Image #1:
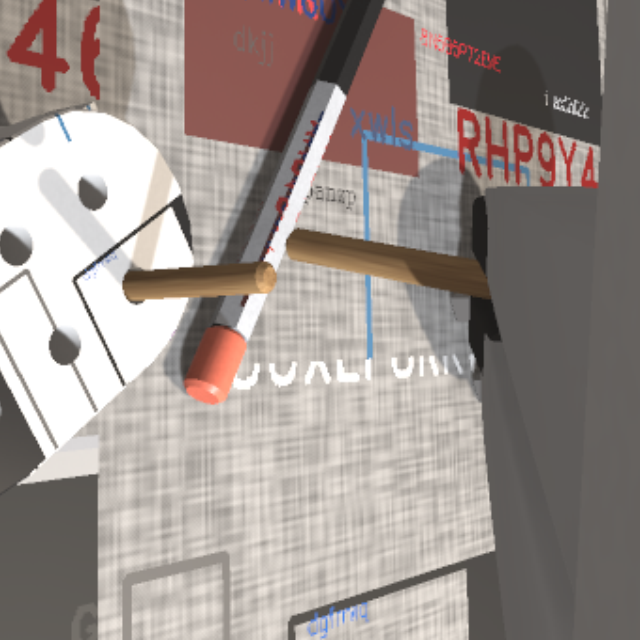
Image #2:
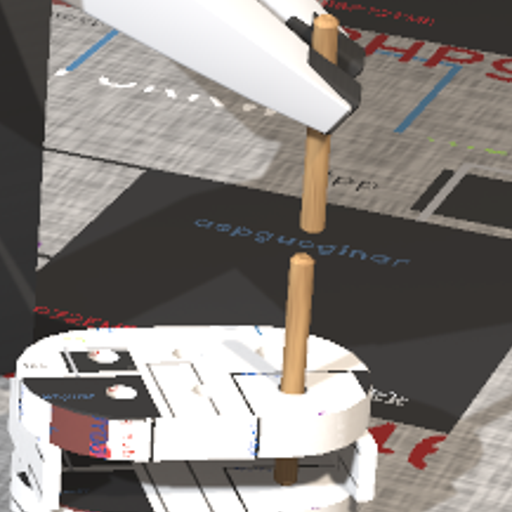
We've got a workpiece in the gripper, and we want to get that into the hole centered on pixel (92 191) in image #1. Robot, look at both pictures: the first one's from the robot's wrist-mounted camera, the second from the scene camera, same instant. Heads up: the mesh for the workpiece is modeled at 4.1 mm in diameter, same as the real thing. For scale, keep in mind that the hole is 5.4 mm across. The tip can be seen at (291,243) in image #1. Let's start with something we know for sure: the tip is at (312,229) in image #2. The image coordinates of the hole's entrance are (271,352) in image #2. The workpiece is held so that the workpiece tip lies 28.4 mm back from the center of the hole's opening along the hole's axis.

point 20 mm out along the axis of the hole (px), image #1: (198,176)
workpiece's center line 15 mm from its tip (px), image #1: (391,262)
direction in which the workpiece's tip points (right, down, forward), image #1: [-0.80, -0.12, 0.58]
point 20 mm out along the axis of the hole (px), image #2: (278,248)
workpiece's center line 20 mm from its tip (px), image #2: (318,132)
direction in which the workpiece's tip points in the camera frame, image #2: [0.01, 0.87, 0.49]
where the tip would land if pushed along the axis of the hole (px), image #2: (300,380)
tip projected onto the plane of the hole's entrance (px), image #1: (137,256)

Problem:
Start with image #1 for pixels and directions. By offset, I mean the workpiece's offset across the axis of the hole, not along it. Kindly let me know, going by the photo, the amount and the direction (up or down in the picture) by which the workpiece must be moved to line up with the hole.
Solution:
Up, 9.8 mm

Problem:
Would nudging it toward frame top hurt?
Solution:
No

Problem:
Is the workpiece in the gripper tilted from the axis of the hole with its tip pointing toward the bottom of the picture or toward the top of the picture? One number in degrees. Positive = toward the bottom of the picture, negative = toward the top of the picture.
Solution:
-13

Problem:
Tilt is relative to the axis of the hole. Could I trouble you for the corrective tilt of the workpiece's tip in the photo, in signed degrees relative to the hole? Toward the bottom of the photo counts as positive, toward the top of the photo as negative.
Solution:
+13°

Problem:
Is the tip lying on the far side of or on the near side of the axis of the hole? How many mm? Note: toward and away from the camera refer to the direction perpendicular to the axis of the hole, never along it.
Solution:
6.8 mm to the far side

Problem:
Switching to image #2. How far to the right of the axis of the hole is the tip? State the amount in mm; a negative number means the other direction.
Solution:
5.5

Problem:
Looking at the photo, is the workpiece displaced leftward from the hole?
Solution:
No

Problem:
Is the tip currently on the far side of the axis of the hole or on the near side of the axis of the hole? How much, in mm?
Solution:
10.6 mm to the near side

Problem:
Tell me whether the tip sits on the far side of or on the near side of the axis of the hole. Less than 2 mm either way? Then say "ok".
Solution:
near side
